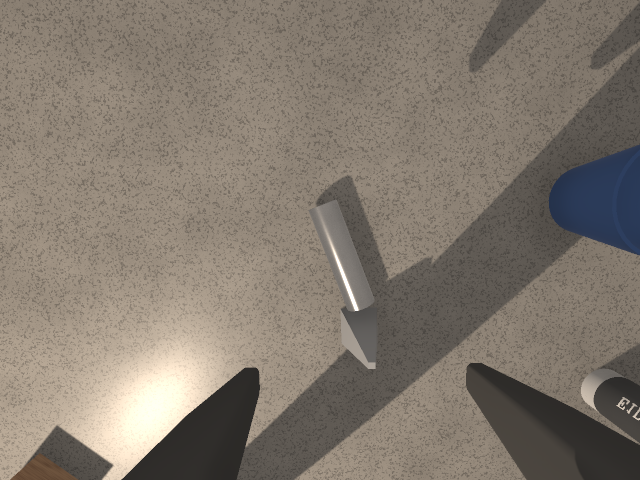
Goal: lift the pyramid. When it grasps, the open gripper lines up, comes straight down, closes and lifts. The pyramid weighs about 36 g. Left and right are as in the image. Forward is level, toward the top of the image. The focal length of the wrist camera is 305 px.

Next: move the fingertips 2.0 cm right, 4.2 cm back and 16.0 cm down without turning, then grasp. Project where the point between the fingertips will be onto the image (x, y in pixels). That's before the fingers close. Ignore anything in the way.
(359, 322)

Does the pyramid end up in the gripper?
Yes
